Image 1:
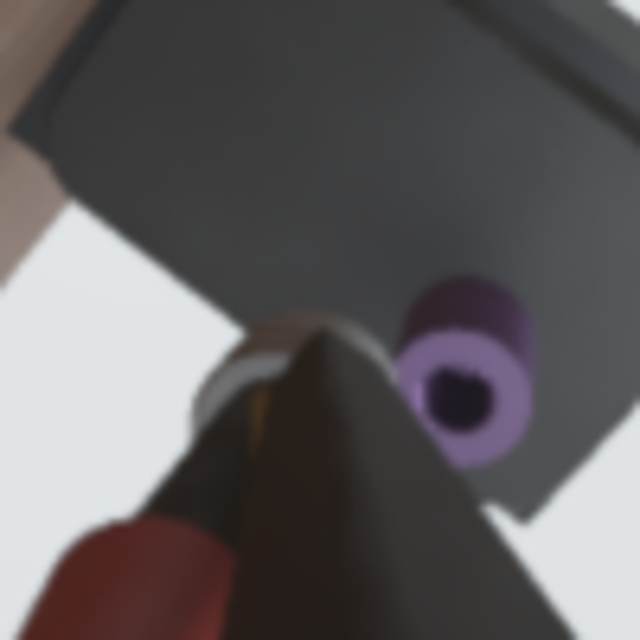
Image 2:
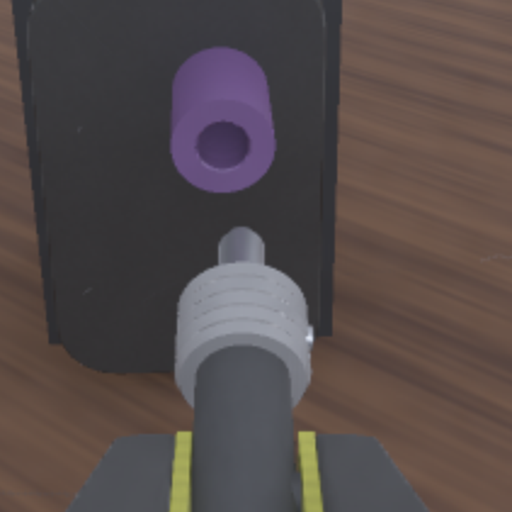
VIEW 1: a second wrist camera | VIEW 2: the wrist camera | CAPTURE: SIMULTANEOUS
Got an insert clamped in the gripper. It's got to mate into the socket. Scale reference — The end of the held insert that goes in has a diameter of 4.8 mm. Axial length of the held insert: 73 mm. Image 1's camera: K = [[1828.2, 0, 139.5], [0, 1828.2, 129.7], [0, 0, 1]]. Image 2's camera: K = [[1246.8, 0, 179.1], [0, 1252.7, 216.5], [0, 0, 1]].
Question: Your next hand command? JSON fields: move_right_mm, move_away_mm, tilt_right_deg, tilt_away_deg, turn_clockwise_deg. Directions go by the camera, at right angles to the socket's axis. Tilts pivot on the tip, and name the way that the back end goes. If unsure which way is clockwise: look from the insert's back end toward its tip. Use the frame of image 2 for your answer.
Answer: {"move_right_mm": -1.3, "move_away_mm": -9.5, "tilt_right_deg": 2, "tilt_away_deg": -5, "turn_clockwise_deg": 0}
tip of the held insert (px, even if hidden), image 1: (340,351)
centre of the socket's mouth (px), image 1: (458,399)
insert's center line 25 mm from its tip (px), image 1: (269,458)
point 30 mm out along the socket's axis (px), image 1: (426,585)
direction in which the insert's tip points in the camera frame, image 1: [0.28, -0.15, 0.95]
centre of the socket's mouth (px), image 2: (223,146)
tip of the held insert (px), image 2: (241,237)
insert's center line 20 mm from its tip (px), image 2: (242,366)
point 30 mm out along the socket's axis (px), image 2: (232,313)
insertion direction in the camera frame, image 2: [0.00, -0.51, 0.86]
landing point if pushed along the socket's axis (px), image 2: (240,224)
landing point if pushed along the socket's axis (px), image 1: (345,339)

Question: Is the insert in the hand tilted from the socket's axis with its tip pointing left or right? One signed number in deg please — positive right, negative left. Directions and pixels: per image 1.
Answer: 4

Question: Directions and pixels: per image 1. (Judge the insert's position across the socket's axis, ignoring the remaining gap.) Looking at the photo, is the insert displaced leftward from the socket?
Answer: Yes

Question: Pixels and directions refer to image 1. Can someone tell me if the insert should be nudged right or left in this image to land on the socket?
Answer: It should be nudged right.
